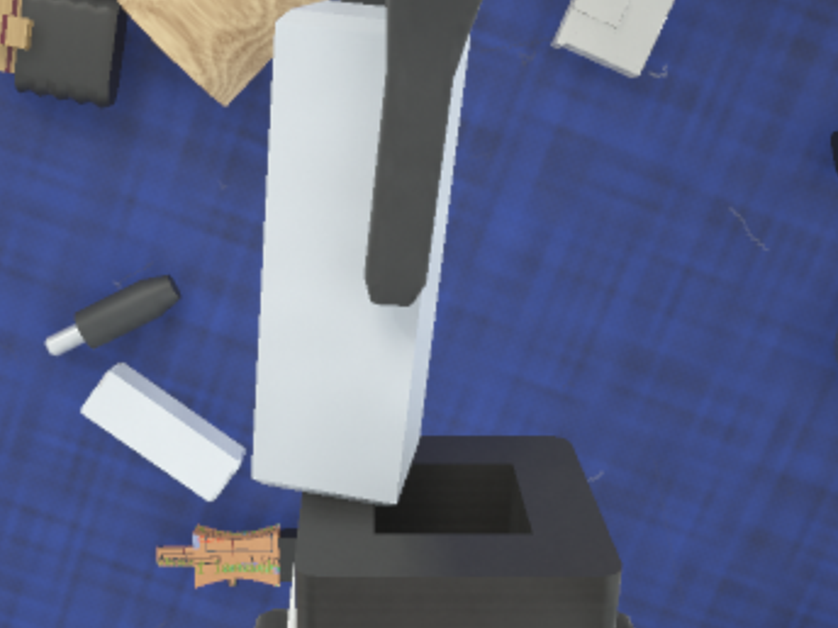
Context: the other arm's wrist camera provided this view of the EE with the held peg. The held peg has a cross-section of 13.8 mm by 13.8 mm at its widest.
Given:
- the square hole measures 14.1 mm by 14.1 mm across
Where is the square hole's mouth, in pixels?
(447, 497)
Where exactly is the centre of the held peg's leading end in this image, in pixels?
(338, 466)
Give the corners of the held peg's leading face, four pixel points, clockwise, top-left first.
(296, 431), (407, 450), (386, 506), (263, 484)
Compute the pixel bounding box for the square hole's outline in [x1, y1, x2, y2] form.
[372, 464, 533, 534]
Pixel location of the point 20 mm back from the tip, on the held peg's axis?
(356, 273)
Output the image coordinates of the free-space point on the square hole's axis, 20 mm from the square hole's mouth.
(454, 294)
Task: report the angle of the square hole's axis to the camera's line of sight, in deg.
62
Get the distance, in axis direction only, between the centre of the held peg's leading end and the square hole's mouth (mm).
0.8
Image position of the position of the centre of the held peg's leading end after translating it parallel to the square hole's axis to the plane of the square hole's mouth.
(338, 473)
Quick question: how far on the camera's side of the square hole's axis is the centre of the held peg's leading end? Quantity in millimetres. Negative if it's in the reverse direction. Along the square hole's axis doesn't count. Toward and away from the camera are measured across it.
-4.6
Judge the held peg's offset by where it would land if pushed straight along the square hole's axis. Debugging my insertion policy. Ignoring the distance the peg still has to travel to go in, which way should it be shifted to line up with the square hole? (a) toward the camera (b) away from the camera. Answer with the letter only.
a
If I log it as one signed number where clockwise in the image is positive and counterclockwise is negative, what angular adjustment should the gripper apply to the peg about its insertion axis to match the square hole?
-11°
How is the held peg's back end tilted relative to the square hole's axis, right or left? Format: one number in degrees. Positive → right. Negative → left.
5
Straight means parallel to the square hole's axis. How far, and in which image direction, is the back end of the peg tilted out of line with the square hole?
5° to the right
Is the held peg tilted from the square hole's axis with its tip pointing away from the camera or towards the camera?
away
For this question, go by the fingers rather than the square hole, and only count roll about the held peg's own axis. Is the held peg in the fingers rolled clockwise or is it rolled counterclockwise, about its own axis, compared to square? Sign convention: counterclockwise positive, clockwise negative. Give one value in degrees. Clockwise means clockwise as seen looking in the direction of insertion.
-21
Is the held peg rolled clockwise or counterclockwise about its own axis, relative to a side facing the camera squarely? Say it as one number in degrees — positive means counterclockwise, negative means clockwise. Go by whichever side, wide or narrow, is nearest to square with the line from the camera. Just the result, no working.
-10
